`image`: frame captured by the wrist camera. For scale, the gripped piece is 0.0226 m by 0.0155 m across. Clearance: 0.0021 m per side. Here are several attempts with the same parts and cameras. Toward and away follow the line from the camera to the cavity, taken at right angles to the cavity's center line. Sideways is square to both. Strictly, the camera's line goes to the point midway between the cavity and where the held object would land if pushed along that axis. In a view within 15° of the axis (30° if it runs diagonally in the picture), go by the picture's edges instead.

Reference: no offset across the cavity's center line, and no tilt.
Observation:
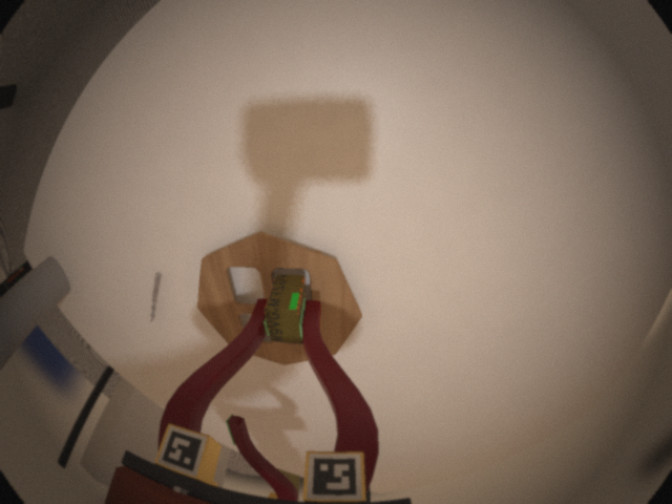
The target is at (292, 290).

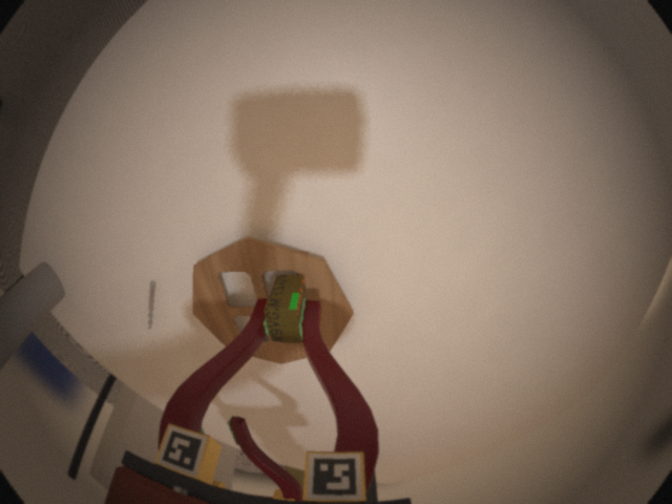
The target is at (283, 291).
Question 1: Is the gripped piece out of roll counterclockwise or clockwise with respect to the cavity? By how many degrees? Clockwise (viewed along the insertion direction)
2° clockwise
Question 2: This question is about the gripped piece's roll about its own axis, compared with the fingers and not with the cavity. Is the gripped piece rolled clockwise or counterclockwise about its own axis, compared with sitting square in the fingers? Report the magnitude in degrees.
0°
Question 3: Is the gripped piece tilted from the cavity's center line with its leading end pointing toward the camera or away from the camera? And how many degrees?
1° away
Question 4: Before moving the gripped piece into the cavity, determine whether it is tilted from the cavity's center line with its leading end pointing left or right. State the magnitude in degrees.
3° right
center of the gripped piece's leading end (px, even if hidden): (291, 291)

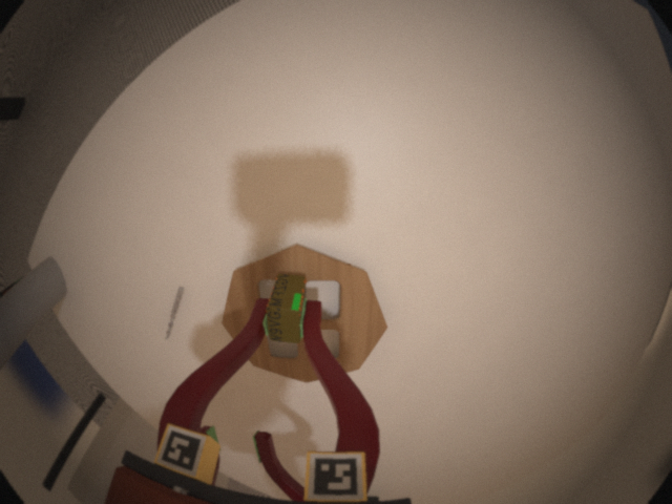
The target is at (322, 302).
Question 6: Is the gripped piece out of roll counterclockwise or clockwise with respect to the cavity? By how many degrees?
5° clockwise
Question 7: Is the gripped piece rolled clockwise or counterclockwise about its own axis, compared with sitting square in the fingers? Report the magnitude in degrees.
5° clockwise
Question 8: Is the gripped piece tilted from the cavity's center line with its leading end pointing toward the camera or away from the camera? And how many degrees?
9° toward
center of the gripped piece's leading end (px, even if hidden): (292, 291)

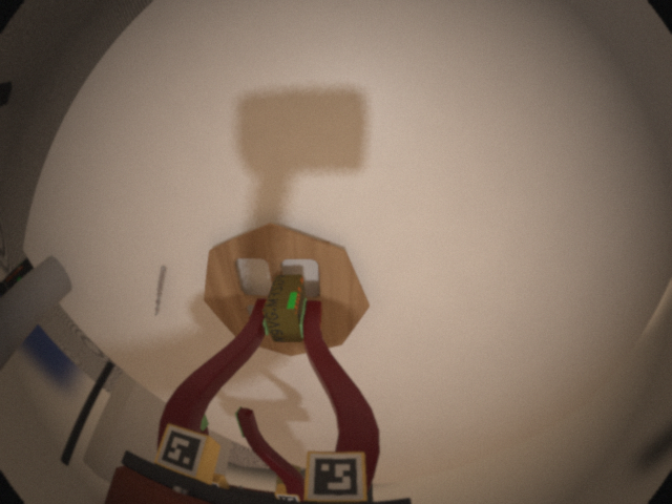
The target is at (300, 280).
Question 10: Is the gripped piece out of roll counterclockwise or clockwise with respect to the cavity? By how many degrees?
4° counterclockwise
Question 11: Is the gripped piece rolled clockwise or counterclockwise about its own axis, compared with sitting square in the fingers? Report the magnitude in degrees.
4° counterclockwise
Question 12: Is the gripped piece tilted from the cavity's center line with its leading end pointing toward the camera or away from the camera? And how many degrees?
2° away
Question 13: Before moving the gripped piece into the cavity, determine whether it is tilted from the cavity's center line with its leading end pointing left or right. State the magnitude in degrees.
1° right
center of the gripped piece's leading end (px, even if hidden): (291, 291)

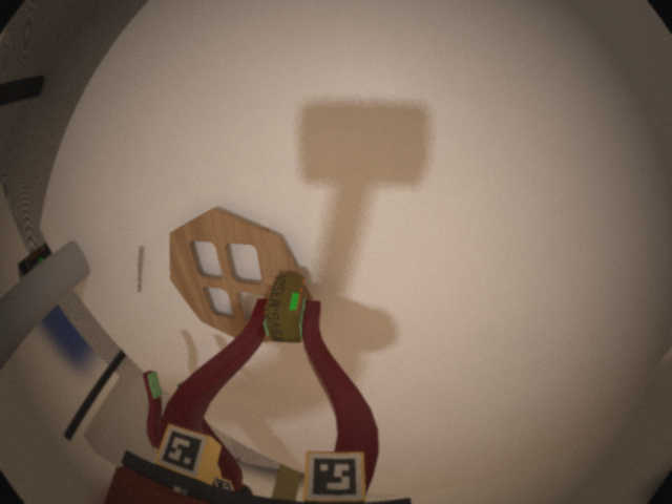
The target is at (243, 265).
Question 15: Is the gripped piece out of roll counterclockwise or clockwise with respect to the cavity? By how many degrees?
0°
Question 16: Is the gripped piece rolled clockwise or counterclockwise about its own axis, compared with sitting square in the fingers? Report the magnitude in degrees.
0°
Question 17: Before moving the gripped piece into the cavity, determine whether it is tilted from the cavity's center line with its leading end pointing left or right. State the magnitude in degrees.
6° left
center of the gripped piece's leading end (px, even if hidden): (291, 291)

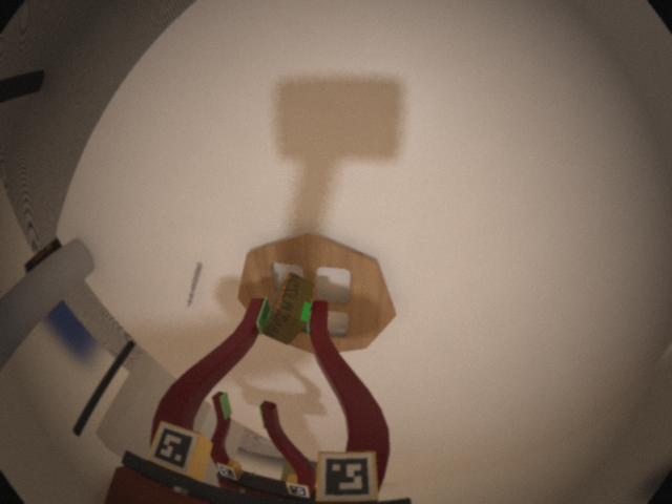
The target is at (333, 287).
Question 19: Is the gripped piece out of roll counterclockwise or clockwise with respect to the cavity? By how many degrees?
31° clockwise
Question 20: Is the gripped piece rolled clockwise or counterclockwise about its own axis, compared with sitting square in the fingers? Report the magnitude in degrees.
31° clockwise
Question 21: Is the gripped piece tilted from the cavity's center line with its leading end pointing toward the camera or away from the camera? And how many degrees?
0°
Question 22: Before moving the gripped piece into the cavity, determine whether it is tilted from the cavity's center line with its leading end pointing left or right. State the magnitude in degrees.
3° left
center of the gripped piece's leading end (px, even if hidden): (294, 290)

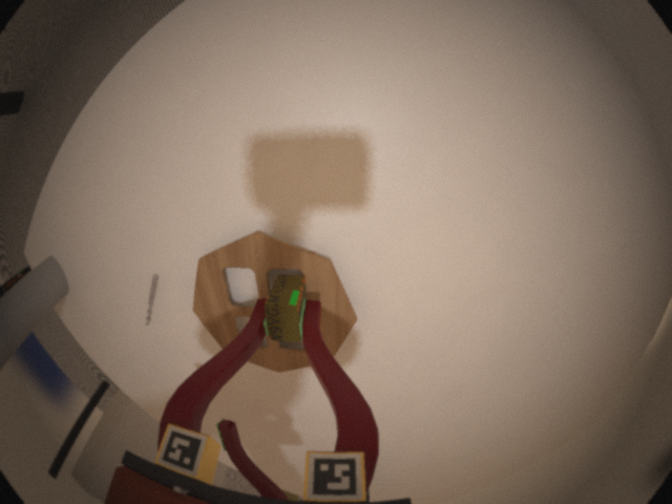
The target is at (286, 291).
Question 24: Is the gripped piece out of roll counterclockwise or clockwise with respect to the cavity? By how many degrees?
0°
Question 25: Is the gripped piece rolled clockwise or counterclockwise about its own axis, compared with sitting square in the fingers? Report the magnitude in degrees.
0°
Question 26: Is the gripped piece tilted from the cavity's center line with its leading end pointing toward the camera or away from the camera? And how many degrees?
0°
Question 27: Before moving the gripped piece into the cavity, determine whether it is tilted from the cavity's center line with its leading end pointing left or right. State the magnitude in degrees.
1° right
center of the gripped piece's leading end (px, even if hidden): (292, 292)
